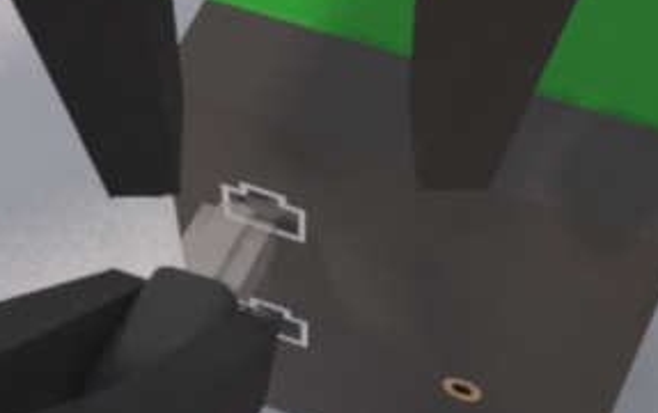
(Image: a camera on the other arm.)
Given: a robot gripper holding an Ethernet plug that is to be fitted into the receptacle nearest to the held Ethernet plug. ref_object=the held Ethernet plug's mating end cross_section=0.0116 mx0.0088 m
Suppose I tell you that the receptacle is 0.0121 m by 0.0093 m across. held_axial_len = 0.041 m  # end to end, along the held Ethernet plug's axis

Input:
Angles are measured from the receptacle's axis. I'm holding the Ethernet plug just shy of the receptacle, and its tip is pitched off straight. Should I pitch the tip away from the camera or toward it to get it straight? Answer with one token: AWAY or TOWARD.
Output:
TOWARD
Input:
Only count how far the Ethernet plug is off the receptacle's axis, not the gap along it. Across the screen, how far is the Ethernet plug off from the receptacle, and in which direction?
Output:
2.3 mm to the left
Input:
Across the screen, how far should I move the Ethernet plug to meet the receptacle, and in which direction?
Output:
2.3 mm to the right
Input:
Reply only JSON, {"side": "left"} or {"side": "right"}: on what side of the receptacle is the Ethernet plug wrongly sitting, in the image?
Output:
{"side": "left"}
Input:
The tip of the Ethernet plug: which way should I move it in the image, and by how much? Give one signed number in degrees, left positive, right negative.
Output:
3°
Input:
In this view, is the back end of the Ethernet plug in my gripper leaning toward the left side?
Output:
Yes
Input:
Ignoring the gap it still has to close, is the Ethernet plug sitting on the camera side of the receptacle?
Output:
Yes
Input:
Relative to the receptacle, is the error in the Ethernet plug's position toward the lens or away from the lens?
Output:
Toward the lens
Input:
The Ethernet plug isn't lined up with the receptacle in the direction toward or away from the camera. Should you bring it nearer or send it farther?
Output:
Farther
